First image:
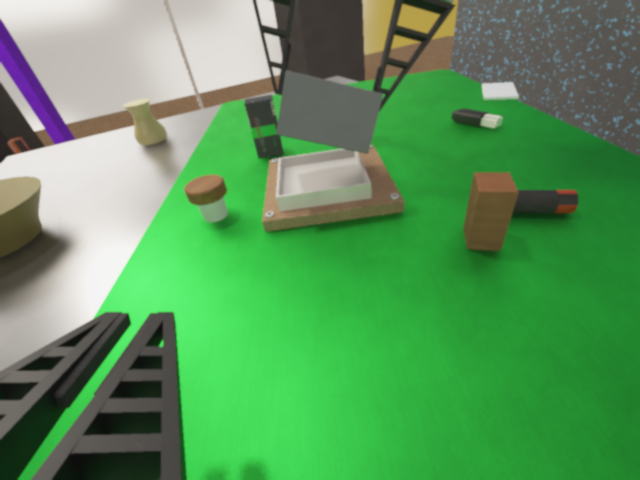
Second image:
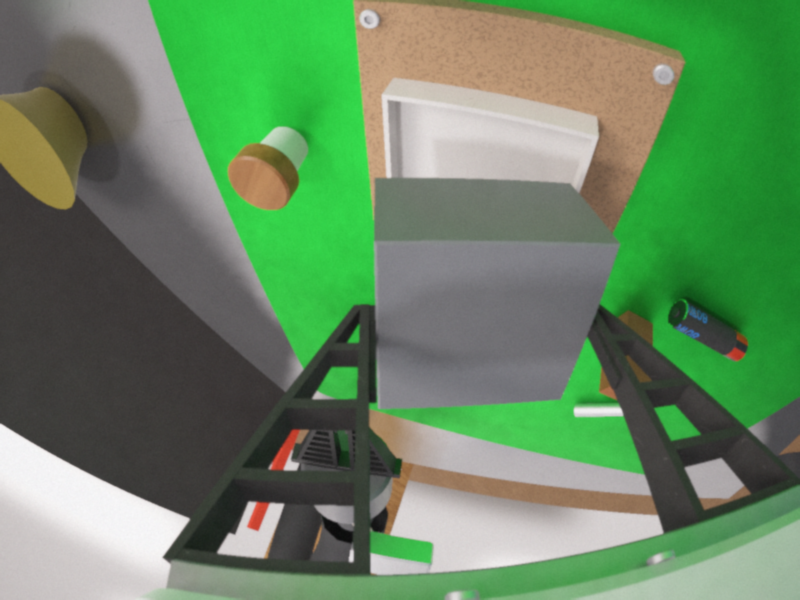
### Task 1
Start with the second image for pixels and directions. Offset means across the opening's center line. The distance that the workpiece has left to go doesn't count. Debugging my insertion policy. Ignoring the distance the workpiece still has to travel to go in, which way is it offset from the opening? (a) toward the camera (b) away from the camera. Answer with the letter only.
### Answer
b
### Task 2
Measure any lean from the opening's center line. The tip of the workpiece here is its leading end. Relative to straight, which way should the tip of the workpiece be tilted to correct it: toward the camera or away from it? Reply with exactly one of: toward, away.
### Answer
toward
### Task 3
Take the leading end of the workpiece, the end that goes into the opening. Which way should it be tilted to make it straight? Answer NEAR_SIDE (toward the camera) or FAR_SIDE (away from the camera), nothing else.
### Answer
NEAR_SIDE
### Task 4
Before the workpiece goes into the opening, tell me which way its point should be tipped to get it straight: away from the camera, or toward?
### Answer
Toward
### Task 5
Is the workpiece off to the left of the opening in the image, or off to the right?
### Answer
It's off to the right.
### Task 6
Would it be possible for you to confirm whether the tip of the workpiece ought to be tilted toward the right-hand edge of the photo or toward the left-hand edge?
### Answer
It ought to be tilted toward the right-hand edge.
